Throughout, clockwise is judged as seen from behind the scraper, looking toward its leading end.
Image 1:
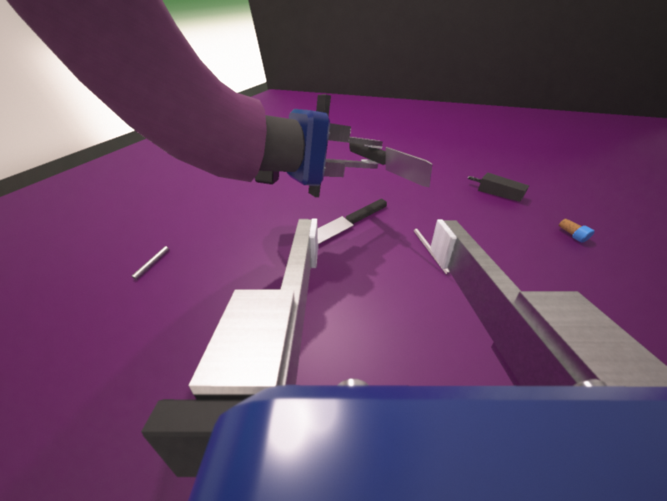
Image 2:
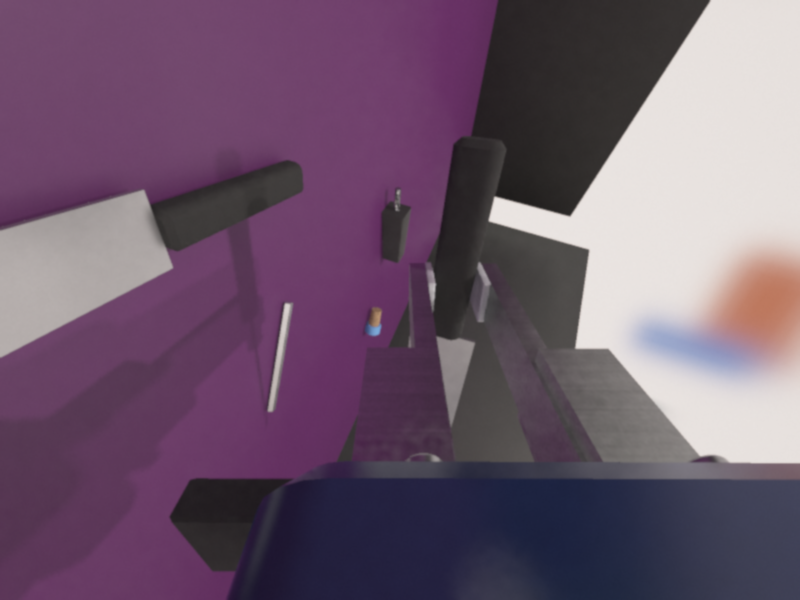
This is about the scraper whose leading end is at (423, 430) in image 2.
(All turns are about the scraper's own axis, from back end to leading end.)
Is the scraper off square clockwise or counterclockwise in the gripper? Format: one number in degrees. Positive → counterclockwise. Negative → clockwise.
-20

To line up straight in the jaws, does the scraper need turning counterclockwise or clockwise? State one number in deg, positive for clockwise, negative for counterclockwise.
-20
